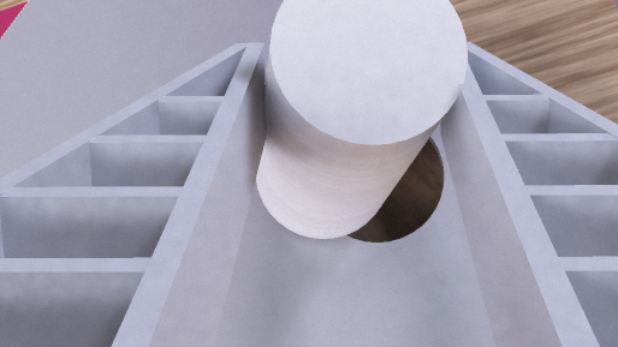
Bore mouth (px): (376, 174)
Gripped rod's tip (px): (322, 171)
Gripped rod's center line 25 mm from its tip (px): (337, 133)
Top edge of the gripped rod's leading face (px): (323, 107)
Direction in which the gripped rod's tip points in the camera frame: [-0.11, 0.37, 0.92]

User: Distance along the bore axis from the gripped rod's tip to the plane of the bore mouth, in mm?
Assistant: Unclear when looking along the axis: roughly 0 to 16 mm. A look from the side would settle it.
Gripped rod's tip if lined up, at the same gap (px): (376, 172)
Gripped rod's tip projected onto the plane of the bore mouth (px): (323, 173)

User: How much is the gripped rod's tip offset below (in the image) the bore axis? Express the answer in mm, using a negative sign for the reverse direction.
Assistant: -0.2

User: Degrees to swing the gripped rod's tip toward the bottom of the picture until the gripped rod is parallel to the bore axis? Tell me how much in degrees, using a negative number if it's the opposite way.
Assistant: 0

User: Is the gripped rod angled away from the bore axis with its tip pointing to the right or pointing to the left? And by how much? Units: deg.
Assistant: Left, 7°

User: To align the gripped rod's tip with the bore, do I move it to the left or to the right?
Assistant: Right

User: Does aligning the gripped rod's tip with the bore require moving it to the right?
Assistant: Yes

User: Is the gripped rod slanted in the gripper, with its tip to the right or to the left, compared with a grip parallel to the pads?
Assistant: Left
